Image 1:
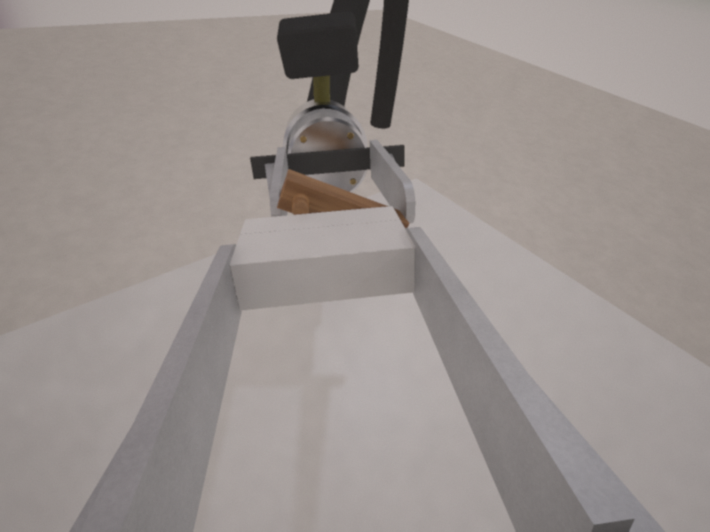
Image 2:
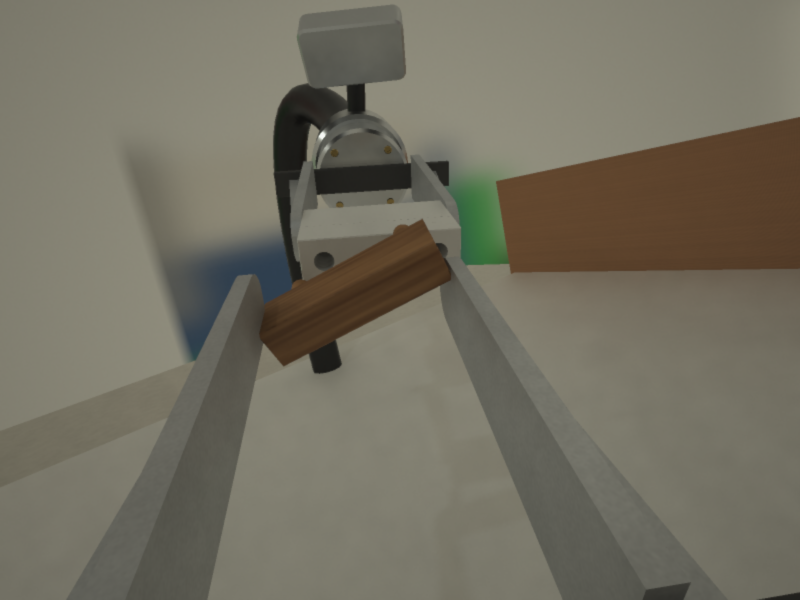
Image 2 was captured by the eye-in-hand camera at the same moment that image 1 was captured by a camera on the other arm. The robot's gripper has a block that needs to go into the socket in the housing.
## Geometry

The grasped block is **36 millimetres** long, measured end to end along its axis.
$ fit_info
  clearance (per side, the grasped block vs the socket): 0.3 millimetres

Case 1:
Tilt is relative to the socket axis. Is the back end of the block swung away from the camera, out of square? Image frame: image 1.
Yes

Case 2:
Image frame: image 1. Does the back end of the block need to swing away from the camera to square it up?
No

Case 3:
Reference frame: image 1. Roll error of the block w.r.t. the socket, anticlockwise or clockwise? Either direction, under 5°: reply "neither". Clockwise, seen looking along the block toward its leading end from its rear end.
anticlockwise

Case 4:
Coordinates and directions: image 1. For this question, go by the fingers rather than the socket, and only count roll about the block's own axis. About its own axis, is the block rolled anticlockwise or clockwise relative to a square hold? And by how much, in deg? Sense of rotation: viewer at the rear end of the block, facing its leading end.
25° anticlockwise
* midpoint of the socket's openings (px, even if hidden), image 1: (321, 232)
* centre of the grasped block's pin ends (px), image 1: (348, 227)
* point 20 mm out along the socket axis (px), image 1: (320, 215)
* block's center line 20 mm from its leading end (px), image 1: (344, 212)
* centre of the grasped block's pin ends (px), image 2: (351, 260)
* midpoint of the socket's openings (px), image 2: (381, 256)
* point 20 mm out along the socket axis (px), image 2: (386, 277)
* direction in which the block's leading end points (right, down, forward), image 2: [-0.12, -0.48, 0.87]
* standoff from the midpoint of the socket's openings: 0.0021 m
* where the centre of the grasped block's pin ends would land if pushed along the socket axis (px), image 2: (351, 258)
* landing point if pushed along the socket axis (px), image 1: (348, 229)

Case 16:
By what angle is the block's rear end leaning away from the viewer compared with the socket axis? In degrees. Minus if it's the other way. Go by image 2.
2

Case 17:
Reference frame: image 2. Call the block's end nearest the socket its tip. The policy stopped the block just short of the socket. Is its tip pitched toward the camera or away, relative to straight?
Its tip is pitched toward the camera.

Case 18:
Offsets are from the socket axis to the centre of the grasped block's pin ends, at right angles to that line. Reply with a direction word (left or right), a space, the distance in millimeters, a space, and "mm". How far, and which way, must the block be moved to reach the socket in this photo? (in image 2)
right 11.6 mm

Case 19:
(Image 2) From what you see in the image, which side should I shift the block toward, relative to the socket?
The right
